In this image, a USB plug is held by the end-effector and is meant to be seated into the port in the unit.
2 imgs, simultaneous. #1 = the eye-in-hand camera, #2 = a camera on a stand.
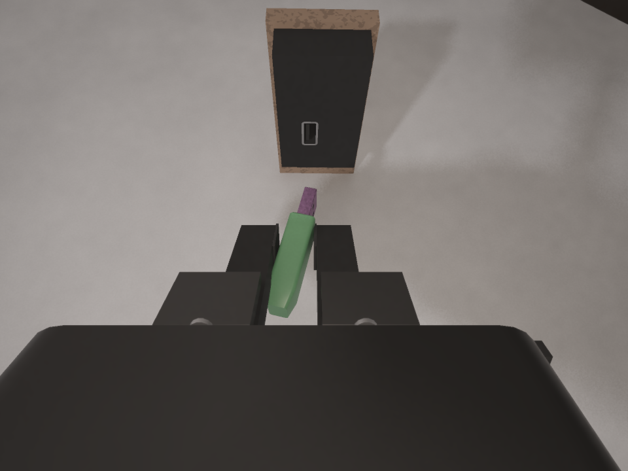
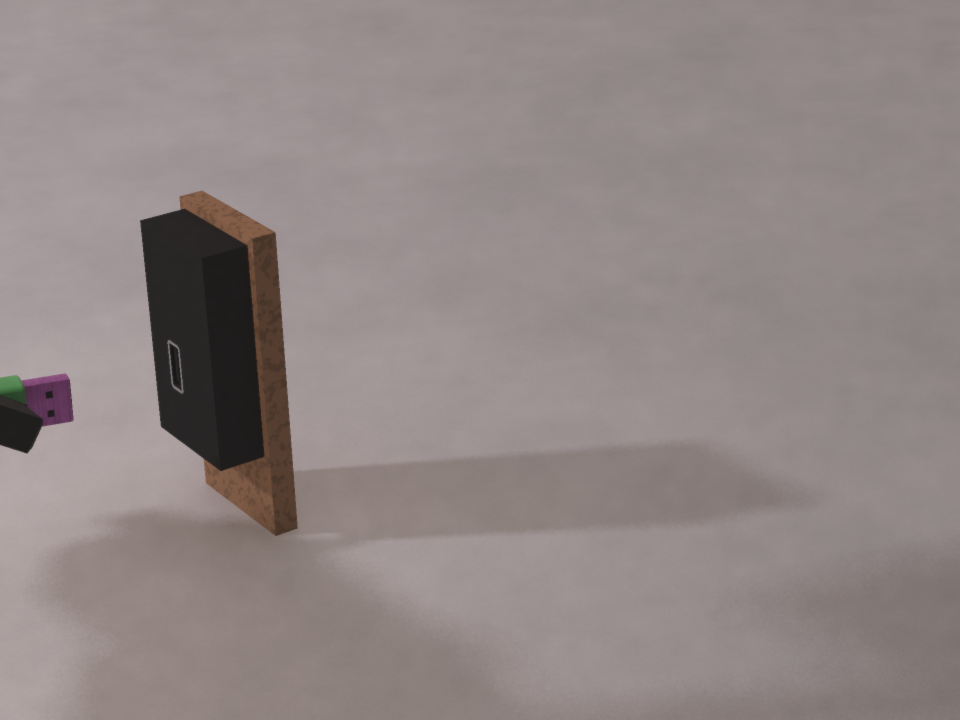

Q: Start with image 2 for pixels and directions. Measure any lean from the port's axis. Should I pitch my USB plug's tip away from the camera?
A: Yes.
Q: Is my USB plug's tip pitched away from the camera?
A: No.
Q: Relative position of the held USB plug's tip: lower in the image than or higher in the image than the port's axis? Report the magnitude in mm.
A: 0.4 mm higher
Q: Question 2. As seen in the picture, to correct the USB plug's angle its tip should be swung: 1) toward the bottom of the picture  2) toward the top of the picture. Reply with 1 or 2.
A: 2
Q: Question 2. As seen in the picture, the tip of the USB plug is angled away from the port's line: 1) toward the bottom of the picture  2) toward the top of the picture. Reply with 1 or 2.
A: 1
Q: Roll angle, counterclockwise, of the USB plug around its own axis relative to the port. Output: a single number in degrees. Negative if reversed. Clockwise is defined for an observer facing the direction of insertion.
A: 1
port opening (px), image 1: (309, 133)
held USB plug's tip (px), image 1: (310, 196)
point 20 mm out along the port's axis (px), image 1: (309, 173)
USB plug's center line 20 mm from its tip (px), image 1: (297, 242)
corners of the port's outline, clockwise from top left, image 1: (303, 123), (316, 123), (315, 143), (303, 143)
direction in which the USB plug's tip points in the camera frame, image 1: [0.23, -0.85, 0.47]
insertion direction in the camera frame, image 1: [0.00, -0.89, 0.46]
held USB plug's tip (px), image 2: (70, 397)
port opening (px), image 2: (175, 366)
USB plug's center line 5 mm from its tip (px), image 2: (50, 400)
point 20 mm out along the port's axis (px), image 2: (107, 387)
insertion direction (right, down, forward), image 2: [0.82, -0.27, 0.51]
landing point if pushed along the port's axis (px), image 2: (176, 365)
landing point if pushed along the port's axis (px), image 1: (311, 132)
